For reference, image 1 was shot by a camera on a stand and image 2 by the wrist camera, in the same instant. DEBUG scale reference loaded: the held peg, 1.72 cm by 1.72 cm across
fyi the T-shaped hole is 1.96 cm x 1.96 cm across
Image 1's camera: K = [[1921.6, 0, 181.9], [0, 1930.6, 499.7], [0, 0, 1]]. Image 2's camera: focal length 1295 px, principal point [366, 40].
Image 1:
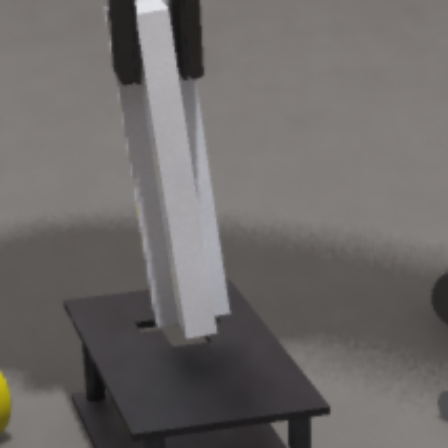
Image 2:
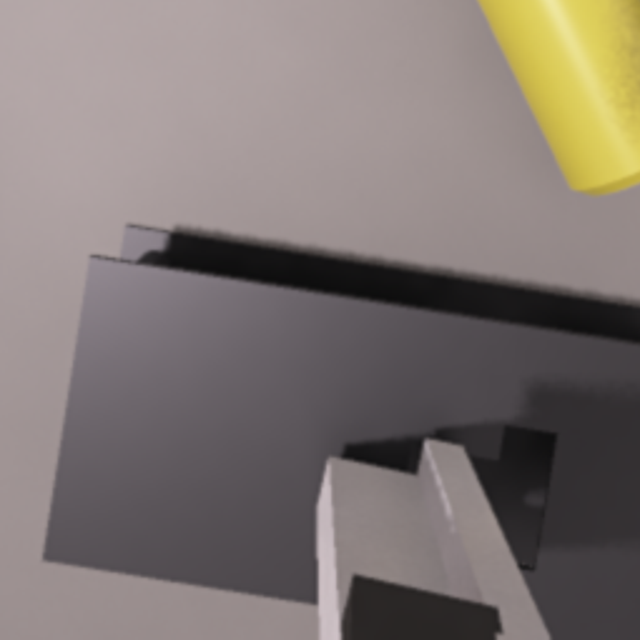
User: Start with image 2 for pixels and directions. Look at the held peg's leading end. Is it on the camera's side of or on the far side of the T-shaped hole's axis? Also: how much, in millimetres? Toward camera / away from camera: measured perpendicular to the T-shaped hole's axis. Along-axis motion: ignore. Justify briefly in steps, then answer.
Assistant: Image 2: tip at [385, 496], T-shaped hole at [476, 491]
Image 1: tip at [196, 324], T-shaped hole at [183, 330]
Let g be the gap along the axis, d the offset away from image 2's camera, and s the offset to the right in image 2
s ≈ -12.3 mm
In image 2 it looks -1.6 mm out along the axis: 0.36 g + 0.93 d + 0.08 s = -1.6
In image 1 it looks 1.1 mm out along the axis: 0.94 g + 0.15 d + 0.3 s = 1.1
Solving: g = 5.5 mm, d = -2.8 mm
Answer: 2.8 mm to the camera's side
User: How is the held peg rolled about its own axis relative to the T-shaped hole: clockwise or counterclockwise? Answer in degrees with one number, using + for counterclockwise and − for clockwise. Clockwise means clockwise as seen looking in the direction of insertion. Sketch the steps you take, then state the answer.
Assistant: Across its tip, its midline runs from [323, 482] to [448, 510]
Matched to the T-shaped hole, that would run from [322, 487] to [449, 505]
So it's rolled about 4° clockwise
Answer: -4
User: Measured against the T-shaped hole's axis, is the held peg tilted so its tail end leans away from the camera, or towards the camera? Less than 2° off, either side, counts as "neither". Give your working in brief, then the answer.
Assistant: Tip at [385, 496]
30 mm back along its center line: [401, 577]
If it were straight, that would be at [387, 599]
The difference has a component of 19.8 px towards the camera
At about 8.9 px/mm, that's 19.8 / 8.9 = 2.2 mm
Its tail end leans asin(2.2 / 30) = 4° that way, so its tip points away from the camera
Answer: Towards
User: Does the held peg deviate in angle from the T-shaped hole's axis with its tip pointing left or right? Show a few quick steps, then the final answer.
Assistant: Tip at [385, 496]
30 mm back along its center line: [401, 577]
If it were straight, that would be at [387, 599]
The difference has a component of 16.7 px right
At about 9.03 px/mm, that's 16.7 / 9.03 = 1.8 mm
Its tail end leans asin(1.8 / 30) = 3° that way, so its tip points left
Answer: Left
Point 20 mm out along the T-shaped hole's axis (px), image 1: [178, 249]
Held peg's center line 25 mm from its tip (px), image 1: [180, 220]
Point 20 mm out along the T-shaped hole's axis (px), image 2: [488, 552]
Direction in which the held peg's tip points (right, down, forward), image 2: [-0.04, 0.05, 1.00]
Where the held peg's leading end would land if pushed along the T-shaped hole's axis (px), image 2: [385, 481]
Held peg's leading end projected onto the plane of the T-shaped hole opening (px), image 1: [197, 347]
